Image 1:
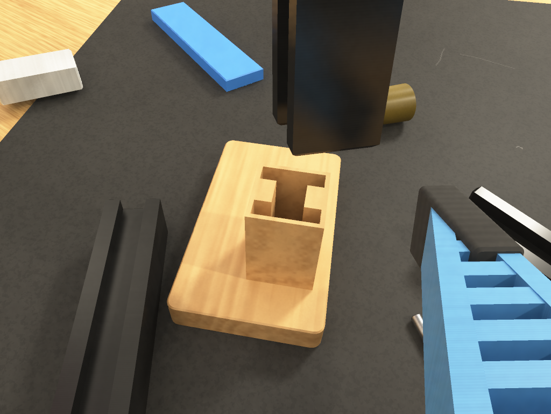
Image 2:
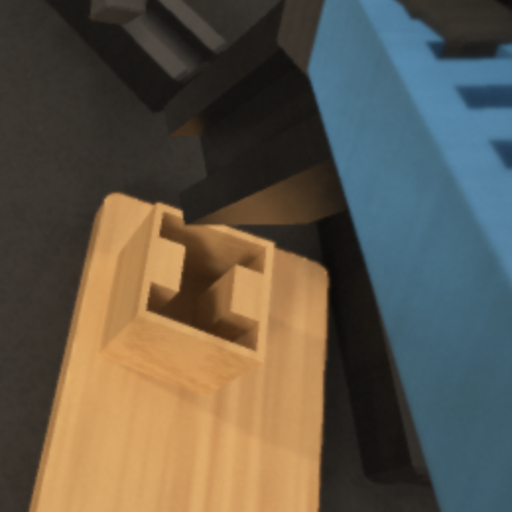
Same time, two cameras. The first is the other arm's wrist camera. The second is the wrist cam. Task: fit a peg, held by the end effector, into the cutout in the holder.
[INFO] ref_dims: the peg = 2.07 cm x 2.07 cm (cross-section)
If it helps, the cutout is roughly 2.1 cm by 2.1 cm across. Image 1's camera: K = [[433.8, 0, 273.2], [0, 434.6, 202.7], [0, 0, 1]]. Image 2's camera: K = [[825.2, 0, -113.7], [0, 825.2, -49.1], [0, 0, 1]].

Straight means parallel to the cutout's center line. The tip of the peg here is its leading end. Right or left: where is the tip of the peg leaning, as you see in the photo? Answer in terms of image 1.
right

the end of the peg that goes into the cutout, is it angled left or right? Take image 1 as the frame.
right

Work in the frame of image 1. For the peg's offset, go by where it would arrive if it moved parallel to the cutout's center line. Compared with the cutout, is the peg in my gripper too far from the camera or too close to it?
It's too close to the camera.

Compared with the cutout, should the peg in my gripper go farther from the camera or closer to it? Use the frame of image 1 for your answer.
It should go farther from the camera.

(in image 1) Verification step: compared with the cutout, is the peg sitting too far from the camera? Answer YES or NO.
NO

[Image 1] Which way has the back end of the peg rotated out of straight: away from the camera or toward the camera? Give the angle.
Away from the camera, 10°

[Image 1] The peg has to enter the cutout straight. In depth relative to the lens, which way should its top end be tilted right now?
Toward the lens

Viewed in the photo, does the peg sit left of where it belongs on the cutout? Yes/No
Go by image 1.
No

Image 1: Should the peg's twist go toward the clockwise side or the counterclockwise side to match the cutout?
clockwise
